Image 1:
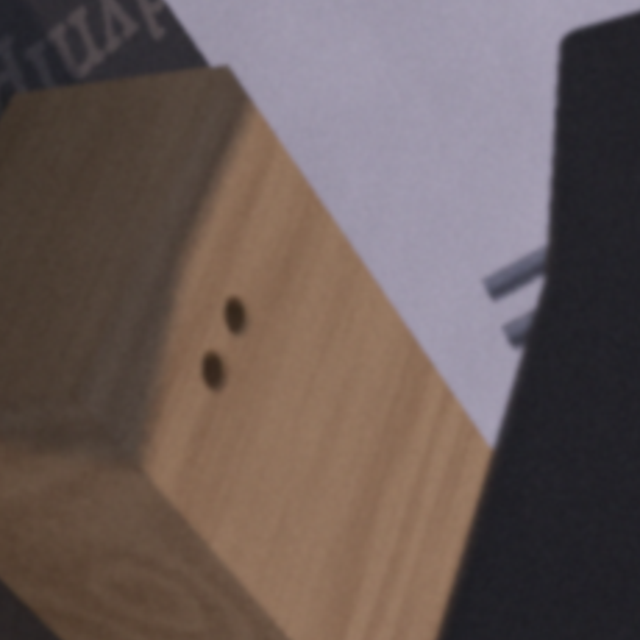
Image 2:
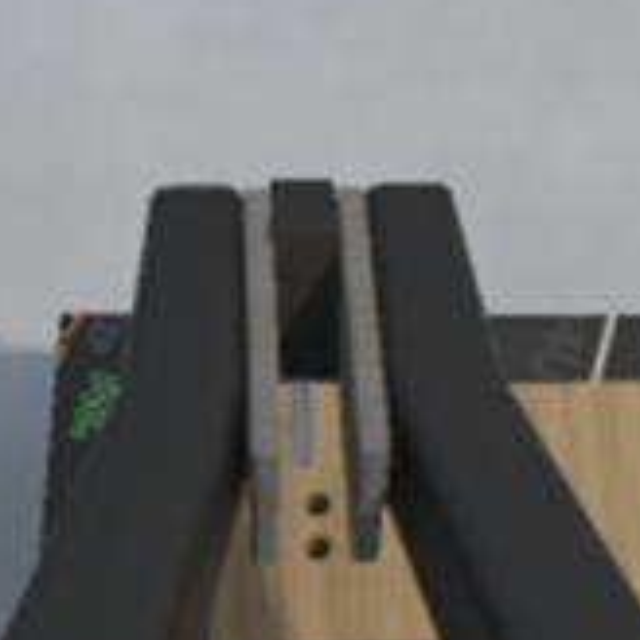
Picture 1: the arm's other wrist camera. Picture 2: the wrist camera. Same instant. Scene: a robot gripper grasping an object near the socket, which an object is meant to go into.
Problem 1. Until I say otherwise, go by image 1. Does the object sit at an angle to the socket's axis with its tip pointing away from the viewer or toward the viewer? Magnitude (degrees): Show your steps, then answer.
If it were straight, the object would be seen about 63° from end-on
It's seen about 85° from end-on
Its tail end leans 85 - 63 = 22° away from the viewer, so its tip points toward the viewer
Answer: 22° toward
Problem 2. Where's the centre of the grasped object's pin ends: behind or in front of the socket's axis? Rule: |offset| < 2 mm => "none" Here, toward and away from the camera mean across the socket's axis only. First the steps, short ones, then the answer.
Image 1: tip at [498, 314], socket at [226, 341]
Image 2: tip at [302, 448], socket at [317, 524]
Let g be the gap along the axis, d the offset away from image 1's camera, and s the offset downward in image 1
s ≈ 0.1 mm
In image 1 it looks 18.0 mm out along the axis: 0.84 g + 0.55 d = 18.0
In image 2 it looks -2.1 mm across the axis (right is positive): 0.69 d + 0.72 s = -2.1
Solving: g = 23.5 mm, d = -3.1 mm
Answer: In front
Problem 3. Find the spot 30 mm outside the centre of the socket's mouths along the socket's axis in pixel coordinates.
[601, 303]
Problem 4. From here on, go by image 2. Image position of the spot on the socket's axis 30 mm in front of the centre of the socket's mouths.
[328, 398]
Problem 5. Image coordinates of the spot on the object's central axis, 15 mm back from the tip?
[303, 313]
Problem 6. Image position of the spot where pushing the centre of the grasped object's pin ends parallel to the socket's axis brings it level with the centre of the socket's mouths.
[296, 543]
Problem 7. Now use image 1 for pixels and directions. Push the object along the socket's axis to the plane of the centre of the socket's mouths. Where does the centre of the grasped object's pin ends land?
[201, 344]
